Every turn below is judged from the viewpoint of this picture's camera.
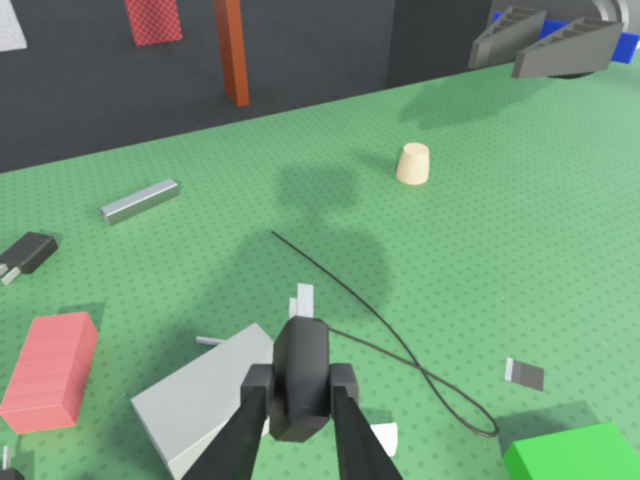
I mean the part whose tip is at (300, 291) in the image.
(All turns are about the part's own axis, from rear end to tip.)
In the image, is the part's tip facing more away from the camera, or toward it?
away
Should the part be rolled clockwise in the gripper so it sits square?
no
